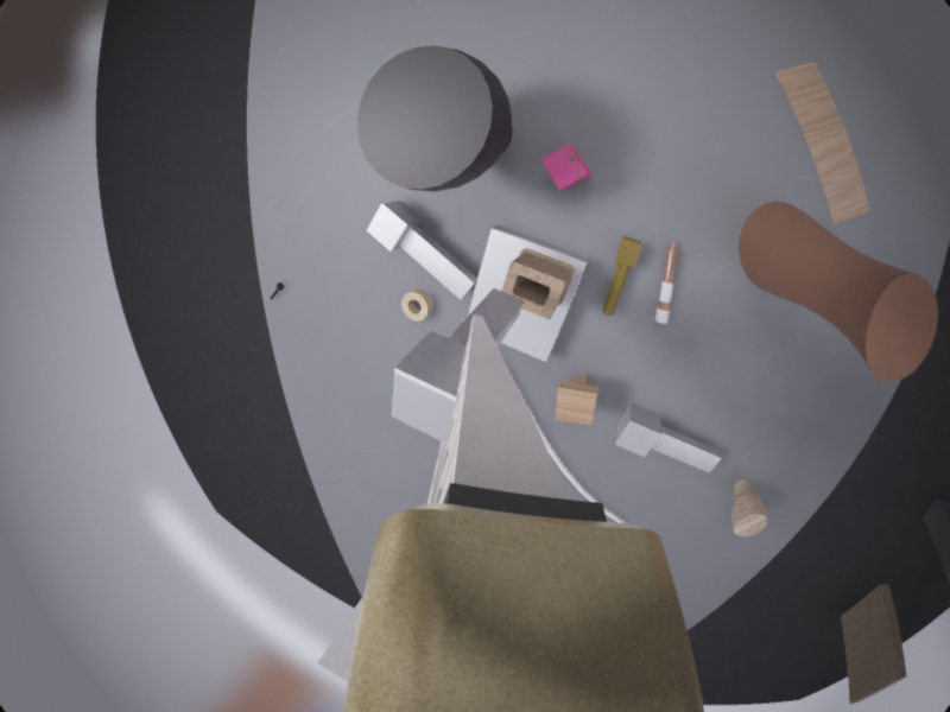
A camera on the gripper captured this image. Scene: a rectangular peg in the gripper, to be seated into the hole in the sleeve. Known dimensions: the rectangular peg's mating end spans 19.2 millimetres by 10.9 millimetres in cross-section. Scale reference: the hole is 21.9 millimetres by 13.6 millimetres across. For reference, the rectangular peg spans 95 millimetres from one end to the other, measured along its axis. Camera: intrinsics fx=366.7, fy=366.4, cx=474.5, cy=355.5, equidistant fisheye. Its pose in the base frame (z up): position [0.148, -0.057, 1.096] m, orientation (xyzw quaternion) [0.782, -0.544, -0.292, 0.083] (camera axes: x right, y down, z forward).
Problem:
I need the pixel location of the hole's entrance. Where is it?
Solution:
x=531, y=290

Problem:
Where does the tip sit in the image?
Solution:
x=506, y=301

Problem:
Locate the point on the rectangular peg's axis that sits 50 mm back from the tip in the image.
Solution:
x=470, y=347

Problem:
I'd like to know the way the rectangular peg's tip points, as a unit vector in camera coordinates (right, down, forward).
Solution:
[0.39, -0.54, 0.75]

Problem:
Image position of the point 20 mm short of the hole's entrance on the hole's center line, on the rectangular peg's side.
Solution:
x=522, y=301

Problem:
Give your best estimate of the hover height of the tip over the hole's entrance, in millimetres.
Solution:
23.2 mm

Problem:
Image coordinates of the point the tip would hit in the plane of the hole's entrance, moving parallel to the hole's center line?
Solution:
x=517, y=289

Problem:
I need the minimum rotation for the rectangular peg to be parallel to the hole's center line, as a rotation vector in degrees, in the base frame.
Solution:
[0, 7, 0]

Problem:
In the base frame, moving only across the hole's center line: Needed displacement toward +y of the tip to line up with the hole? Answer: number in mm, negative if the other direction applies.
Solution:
-8.4

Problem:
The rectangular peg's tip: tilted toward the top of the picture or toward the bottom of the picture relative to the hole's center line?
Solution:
Up

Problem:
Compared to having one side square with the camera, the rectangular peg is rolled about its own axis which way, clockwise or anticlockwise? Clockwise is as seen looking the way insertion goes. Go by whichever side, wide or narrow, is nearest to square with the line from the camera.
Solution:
Anticlockwise

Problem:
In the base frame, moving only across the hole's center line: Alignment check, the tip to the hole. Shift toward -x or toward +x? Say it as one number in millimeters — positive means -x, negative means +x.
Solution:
-2.8

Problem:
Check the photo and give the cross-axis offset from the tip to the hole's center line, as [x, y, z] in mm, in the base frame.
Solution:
[2.8, -8.4, 0.0]

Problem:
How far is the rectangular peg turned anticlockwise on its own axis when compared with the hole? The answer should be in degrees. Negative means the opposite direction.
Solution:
0
